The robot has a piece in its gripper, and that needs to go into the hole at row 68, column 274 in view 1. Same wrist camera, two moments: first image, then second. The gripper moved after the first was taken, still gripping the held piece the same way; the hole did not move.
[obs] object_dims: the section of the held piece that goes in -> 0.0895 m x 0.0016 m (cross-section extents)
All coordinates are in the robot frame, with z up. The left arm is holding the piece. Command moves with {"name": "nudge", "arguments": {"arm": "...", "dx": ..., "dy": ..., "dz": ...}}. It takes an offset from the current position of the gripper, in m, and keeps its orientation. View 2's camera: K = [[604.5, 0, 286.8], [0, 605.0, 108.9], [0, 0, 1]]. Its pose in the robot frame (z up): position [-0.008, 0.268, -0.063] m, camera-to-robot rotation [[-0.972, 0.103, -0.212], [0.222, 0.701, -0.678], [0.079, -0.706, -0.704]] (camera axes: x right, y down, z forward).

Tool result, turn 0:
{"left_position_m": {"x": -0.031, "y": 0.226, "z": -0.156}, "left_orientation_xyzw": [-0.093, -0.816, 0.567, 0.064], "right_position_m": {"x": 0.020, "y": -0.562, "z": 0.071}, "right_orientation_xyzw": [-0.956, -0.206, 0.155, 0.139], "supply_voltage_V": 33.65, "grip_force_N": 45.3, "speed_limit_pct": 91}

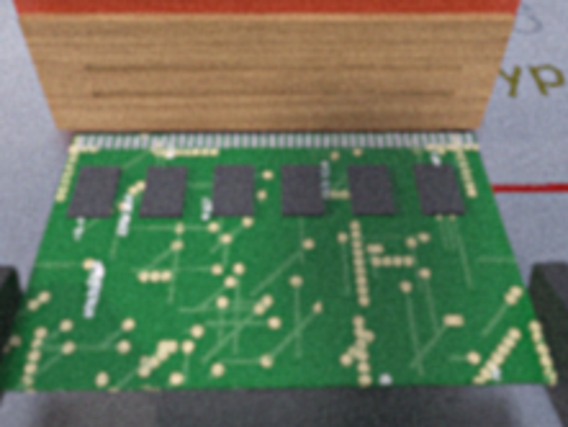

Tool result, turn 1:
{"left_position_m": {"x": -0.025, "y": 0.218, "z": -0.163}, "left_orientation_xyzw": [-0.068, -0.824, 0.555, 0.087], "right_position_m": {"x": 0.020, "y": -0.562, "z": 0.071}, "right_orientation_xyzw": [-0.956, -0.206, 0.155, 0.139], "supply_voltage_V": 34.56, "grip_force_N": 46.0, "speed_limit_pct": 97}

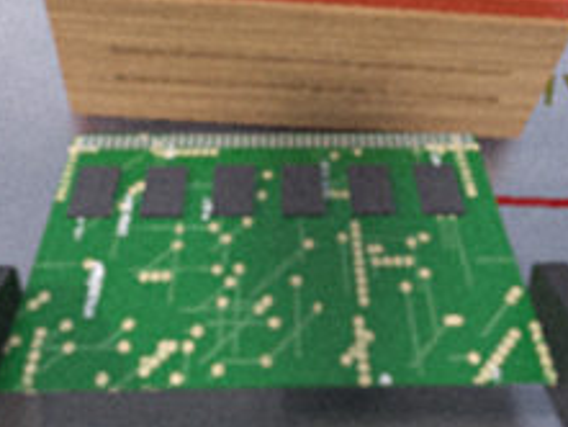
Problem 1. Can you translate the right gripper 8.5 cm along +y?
{"name": "nudge", "arguments": {"arm": "right", "dx": 0.000, "dy": 0.085, "dz": 0.000}}
